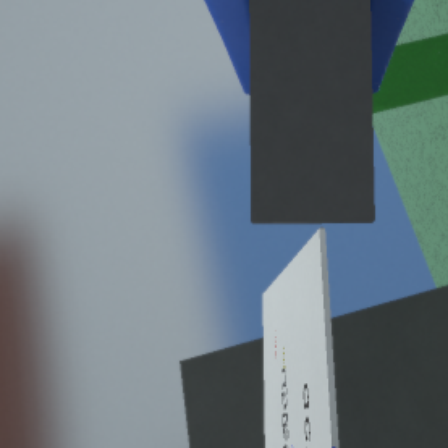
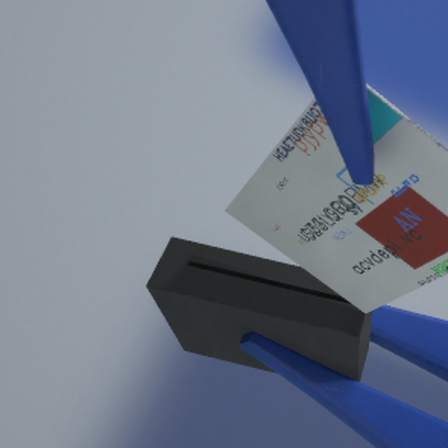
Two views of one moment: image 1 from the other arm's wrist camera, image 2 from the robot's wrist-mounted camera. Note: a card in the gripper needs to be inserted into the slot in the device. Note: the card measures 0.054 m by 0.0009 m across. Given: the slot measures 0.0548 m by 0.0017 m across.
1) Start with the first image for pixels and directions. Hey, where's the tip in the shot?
[288, 266]

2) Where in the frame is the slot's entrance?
[305, 190]

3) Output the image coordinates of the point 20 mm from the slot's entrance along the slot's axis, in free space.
[307, 296]

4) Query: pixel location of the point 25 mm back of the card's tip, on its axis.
[293, 428]

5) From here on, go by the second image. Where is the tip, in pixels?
[297, 262]

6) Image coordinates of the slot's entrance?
[269, 282]

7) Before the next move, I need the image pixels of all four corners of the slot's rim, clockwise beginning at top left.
[190, 261], [351, 298], [349, 303], [188, 265]

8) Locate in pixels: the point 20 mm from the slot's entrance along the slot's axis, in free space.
[262, 253]

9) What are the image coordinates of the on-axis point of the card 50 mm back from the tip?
[368, 207]

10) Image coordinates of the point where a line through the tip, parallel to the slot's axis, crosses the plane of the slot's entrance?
[299, 279]

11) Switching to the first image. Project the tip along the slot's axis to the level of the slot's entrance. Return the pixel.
[287, 197]

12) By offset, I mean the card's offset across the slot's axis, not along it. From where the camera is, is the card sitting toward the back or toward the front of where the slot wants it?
front

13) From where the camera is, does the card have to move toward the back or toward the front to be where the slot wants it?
back

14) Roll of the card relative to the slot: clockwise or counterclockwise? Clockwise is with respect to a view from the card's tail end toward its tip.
Clockwise

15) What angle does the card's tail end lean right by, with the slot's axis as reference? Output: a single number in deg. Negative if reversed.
2

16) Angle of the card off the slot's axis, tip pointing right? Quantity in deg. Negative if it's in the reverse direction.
-2

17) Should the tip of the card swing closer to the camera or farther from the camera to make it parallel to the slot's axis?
Closer

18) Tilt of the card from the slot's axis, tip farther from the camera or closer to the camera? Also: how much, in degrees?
Farther, 26°

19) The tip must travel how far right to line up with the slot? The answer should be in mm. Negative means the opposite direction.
3.5

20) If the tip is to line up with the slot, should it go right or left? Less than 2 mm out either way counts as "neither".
Right

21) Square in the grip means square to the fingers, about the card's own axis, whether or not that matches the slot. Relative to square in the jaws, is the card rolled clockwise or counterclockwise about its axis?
Clockwise
